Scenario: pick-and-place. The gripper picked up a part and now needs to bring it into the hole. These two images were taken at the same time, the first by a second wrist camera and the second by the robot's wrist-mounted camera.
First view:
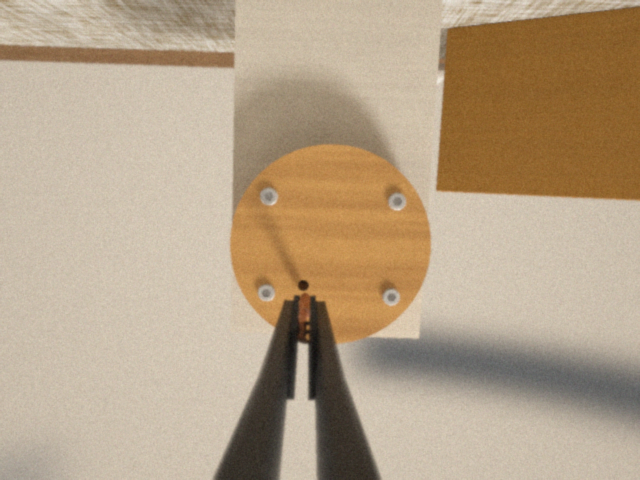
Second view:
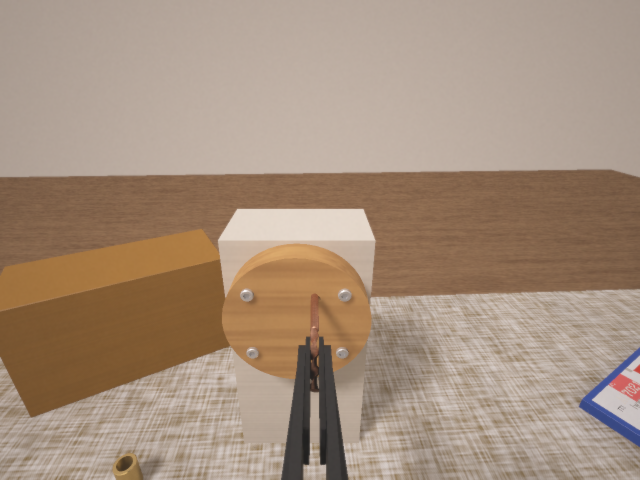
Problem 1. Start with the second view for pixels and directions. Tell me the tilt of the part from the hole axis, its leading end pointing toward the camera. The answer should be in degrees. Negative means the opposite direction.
1
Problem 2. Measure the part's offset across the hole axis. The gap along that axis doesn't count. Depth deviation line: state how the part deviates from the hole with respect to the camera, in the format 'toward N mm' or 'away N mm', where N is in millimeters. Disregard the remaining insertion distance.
toward 3.6 mm
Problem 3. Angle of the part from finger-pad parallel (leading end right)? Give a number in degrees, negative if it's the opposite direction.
0
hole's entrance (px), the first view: x=303, y=285
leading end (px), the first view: x=305, y=297
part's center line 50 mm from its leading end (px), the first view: x=303, y=339
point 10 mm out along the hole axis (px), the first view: x=302, y=291
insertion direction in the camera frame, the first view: [-0.02, -0.14, 0.99]
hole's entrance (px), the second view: x=316, y=299
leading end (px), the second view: x=314, y=296
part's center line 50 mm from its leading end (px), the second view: x=314, y=387
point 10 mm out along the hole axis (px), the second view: x=316, y=312
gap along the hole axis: 2.9 mm
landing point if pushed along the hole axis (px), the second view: x=314, y=292
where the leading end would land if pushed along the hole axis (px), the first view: x=305, y=295
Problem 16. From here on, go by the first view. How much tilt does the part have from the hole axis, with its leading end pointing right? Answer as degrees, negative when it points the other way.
0
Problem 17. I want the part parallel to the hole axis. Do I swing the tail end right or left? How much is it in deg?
0°
